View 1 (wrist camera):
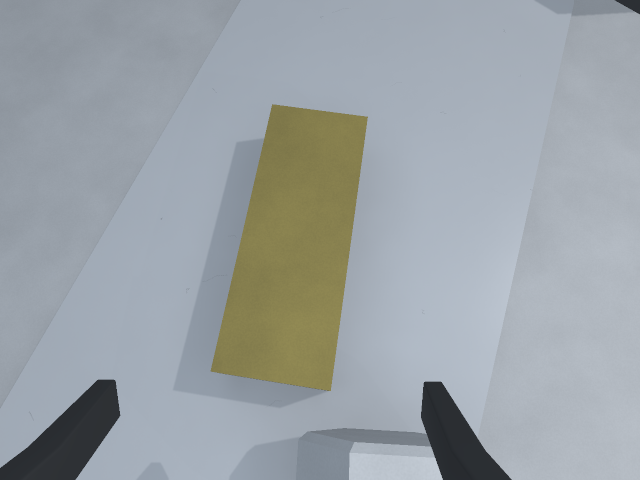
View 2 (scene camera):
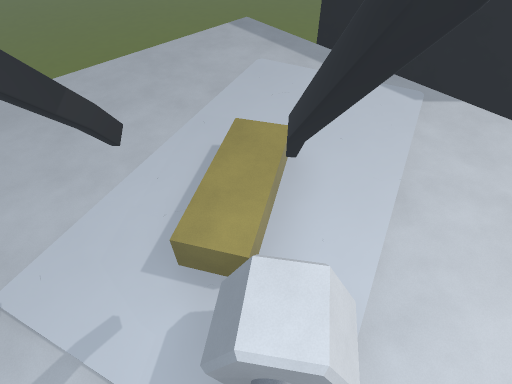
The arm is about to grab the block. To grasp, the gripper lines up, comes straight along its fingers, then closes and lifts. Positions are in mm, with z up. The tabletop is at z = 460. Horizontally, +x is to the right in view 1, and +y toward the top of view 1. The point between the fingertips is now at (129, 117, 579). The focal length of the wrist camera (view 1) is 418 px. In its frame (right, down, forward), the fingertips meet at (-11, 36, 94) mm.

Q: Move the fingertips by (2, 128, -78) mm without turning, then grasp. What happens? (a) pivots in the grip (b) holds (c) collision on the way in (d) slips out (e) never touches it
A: e

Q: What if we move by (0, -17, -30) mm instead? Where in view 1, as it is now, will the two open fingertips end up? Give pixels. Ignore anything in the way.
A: (156, 462) and (401, 463)

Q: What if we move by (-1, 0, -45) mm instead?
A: (178, 396) and (386, 397)
